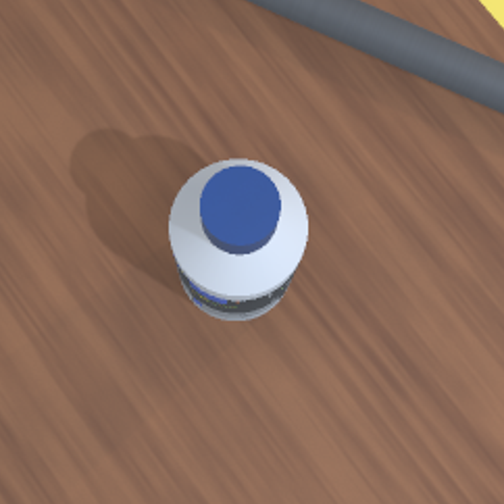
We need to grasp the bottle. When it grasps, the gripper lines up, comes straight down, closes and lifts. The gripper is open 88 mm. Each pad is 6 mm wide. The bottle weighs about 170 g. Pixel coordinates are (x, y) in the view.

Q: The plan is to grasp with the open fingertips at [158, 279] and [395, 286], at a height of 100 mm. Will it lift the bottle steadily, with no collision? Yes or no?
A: No
